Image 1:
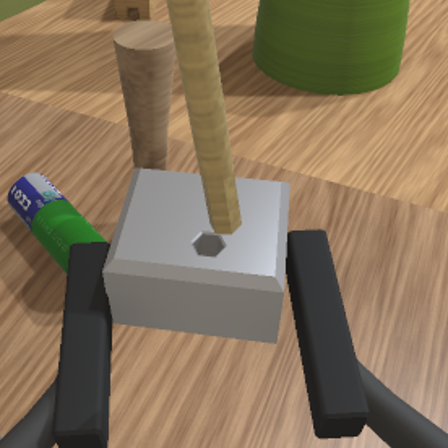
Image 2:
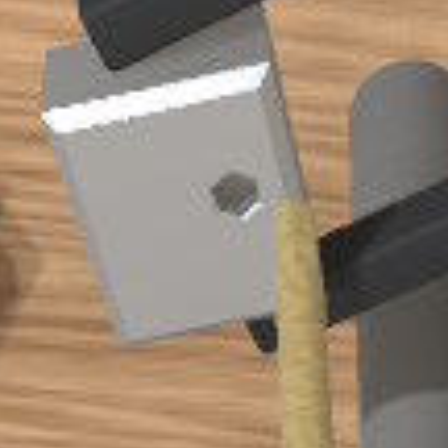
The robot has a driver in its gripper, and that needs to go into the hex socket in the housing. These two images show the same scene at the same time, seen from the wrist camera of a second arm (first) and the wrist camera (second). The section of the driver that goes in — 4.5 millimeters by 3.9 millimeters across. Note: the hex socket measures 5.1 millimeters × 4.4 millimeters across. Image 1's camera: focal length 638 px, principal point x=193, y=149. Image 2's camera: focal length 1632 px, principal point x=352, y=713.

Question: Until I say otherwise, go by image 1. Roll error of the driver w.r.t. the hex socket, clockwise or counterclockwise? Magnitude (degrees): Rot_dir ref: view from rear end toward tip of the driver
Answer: 1 degree clockwise
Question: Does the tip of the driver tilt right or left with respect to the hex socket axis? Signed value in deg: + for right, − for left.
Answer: 8
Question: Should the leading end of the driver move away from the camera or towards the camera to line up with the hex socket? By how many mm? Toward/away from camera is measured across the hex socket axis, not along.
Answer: 6 mm away
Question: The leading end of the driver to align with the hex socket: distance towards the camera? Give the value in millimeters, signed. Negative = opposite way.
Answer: -6
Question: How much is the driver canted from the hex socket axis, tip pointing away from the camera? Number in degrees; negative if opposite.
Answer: -4
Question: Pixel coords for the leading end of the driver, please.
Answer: x=226, y=225
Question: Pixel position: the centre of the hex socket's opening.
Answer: x=208, y=243
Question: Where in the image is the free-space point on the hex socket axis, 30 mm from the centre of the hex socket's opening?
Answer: x=209, y=92
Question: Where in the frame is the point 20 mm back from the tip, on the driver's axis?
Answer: x=205, y=106
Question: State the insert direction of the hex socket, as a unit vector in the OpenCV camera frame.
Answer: [0.01, 0.74, 0.67]
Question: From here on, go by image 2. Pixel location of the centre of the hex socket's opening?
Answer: x=236, y=196
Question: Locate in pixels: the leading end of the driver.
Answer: x=294, y=215
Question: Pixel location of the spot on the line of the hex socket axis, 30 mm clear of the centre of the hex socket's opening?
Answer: x=248, y=362
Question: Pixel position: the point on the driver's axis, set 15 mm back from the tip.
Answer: x=301, y=322
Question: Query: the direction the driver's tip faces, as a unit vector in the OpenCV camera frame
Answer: [-0.06, -0.82, 0.57]
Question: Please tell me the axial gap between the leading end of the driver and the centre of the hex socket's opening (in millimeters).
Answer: 12
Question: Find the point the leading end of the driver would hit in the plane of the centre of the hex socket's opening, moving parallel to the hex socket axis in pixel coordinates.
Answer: x=287, y=155
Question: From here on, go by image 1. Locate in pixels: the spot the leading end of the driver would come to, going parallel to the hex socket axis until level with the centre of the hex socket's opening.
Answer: x=224, y=277
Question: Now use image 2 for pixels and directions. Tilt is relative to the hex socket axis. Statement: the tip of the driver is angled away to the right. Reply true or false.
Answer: true
